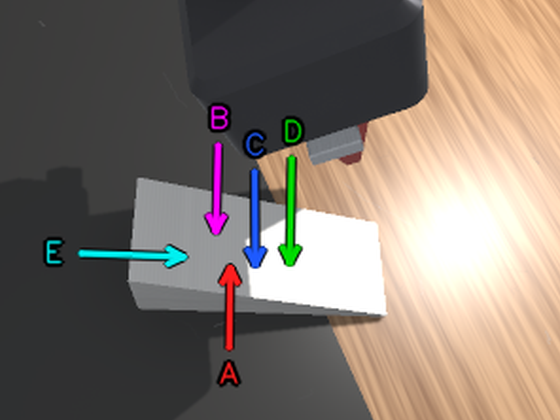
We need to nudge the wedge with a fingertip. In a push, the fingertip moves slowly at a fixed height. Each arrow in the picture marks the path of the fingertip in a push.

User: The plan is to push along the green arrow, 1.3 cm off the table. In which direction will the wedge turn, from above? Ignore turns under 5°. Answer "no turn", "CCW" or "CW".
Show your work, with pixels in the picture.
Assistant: The push goes from (291, 158) to (289, 262).
In the picture, it goes mostly down.
The center of mass is at (228, 254).
The push's line passes right of the center of mass.
Pushing down, right of the center of mass, turns it clockwise.
Answer: CW
